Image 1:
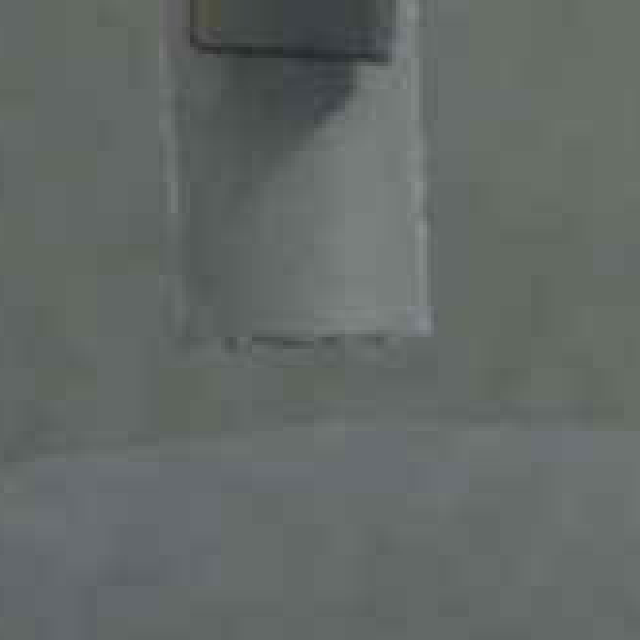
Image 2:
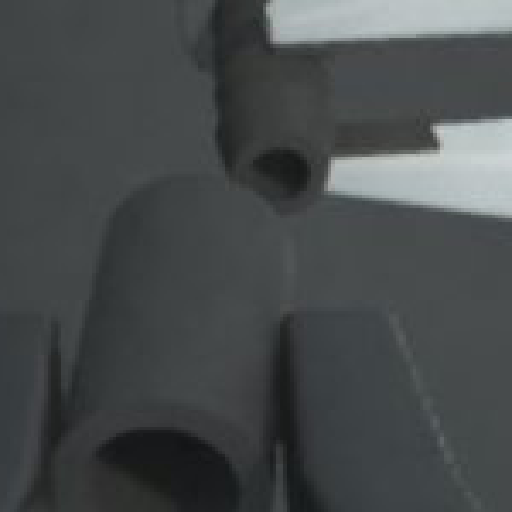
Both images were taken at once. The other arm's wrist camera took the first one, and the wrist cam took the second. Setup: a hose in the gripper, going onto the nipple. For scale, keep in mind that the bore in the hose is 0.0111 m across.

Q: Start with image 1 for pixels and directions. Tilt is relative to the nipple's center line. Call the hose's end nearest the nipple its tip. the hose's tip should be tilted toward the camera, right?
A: no
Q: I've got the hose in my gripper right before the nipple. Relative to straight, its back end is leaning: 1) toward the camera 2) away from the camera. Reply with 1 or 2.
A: 2
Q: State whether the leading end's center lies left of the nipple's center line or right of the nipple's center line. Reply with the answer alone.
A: left
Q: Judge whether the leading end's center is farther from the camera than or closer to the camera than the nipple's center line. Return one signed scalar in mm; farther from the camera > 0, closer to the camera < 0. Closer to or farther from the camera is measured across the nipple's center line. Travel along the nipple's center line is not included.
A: 7
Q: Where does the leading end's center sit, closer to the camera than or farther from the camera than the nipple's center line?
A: farther
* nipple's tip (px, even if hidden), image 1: (349, 488)
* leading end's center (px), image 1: (304, 342)
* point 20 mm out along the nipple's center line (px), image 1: (334, 147)
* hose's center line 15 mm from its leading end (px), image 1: (291, 96)
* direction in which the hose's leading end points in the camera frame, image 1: [0.05, 0.98, 0.18]
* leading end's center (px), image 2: (197, 254)
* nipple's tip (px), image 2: (279, 175)
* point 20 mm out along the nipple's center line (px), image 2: (291, 311)
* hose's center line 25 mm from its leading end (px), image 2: (167, 449)
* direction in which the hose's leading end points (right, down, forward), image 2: [0.10, -0.57, 0.82]
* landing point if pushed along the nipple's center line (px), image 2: (196, 200)
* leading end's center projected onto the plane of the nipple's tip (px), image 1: (311, 472)
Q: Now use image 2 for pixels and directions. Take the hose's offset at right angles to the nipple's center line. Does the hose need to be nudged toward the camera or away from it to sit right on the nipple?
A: Toward it
